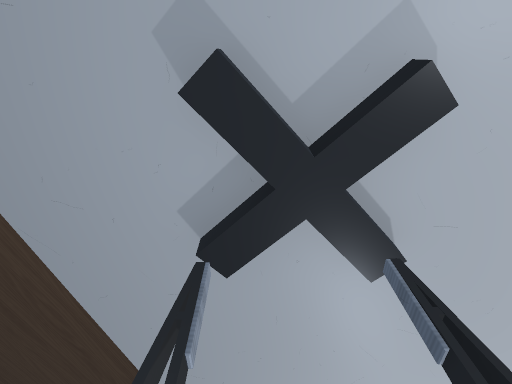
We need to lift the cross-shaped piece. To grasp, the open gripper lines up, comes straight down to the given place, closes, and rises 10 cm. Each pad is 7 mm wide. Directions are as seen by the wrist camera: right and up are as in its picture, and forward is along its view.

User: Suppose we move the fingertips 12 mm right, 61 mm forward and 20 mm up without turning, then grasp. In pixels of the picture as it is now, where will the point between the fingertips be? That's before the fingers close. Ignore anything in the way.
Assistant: (301, 207)

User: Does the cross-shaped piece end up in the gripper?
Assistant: No
